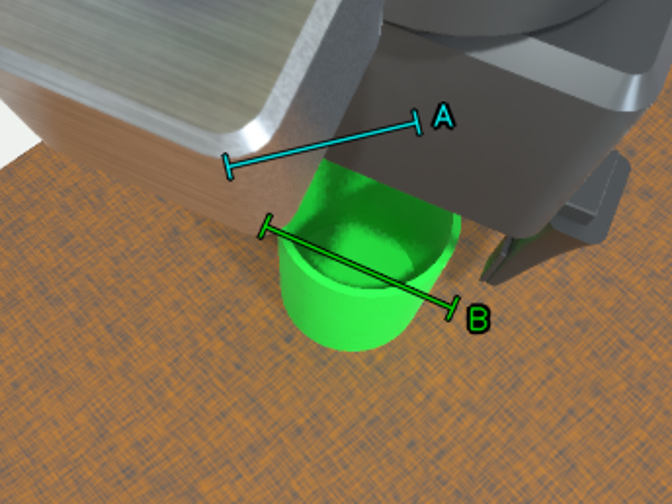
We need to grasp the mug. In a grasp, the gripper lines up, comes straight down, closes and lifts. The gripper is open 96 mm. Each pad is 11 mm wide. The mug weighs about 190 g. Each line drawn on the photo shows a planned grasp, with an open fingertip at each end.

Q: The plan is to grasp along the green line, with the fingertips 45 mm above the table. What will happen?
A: It's held firmly, and lifts cleanly.
